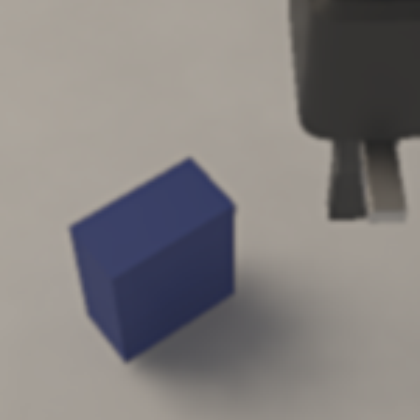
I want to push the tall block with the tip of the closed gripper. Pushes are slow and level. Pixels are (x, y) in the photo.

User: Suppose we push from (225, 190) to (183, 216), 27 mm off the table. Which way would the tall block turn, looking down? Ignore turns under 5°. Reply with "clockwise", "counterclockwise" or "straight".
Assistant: counterclockwise

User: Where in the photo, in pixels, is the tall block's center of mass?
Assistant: (157, 262)

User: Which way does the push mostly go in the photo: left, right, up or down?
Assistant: left
